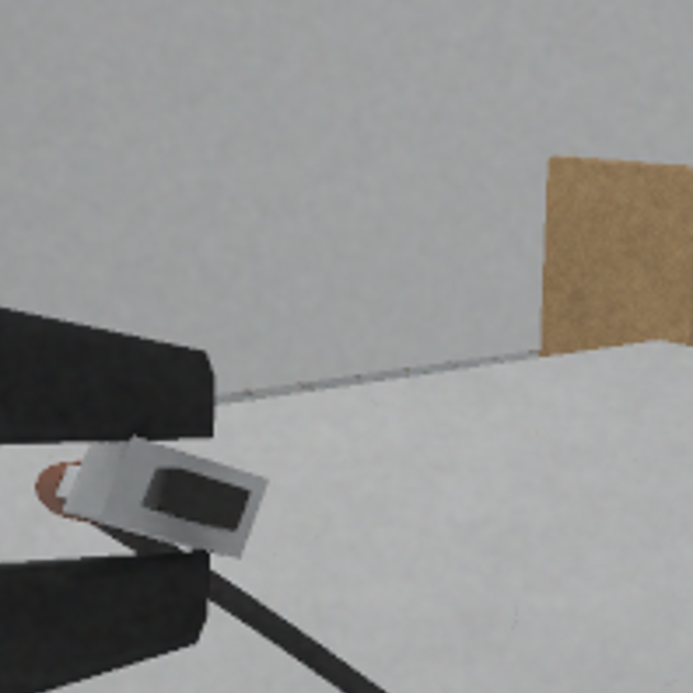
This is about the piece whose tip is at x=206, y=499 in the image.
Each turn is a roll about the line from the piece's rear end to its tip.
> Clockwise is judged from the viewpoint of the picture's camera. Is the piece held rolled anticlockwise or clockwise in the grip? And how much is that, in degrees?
19° clockwise
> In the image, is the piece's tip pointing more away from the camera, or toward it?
toward
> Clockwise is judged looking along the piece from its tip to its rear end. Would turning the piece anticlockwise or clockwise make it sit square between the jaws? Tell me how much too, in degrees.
19° anticlockwise
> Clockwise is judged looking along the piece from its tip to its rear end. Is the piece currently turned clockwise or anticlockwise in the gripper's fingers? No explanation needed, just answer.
clockwise
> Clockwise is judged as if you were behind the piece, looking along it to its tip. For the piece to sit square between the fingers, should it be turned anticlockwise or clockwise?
clockwise
